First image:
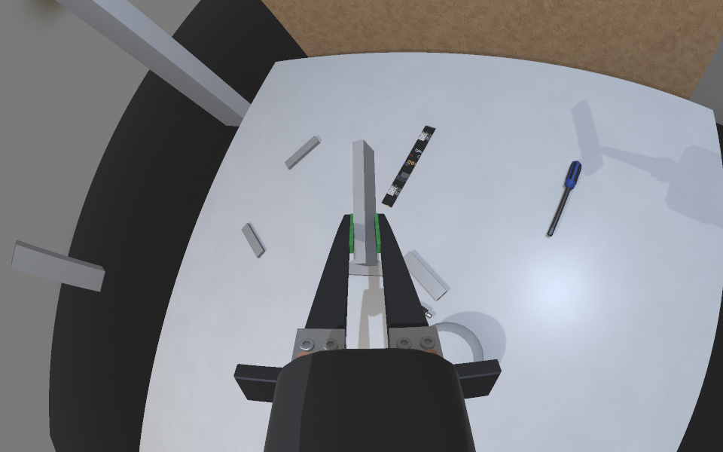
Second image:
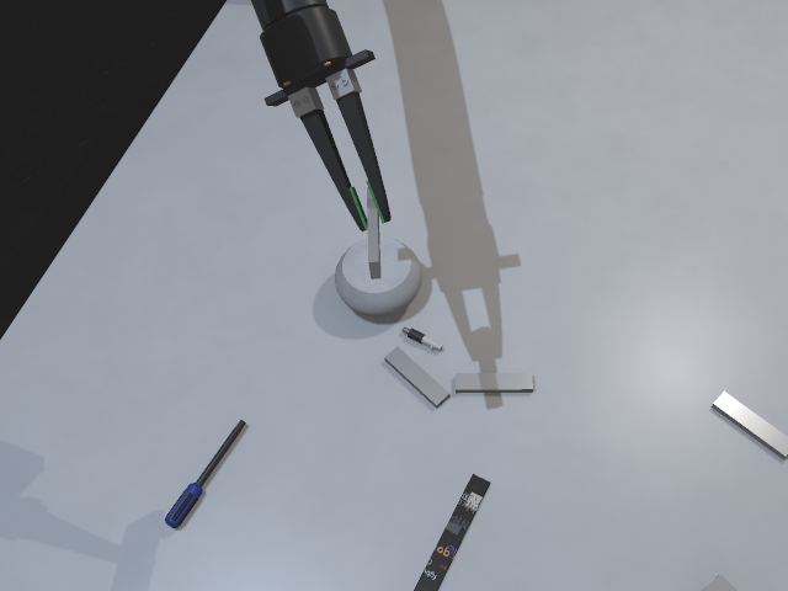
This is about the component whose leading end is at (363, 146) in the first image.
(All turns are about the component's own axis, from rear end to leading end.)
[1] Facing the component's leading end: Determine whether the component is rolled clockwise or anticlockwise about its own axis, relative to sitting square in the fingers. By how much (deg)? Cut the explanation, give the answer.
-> Clockwise, 23°
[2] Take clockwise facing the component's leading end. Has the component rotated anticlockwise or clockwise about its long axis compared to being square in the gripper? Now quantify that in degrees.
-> Clockwise, 23°
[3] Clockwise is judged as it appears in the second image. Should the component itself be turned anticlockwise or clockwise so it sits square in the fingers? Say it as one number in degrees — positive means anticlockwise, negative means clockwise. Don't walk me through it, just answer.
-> 23
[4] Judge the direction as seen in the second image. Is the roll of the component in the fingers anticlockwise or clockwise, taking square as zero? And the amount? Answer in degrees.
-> Clockwise, 23°
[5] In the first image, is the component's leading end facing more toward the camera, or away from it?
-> Away
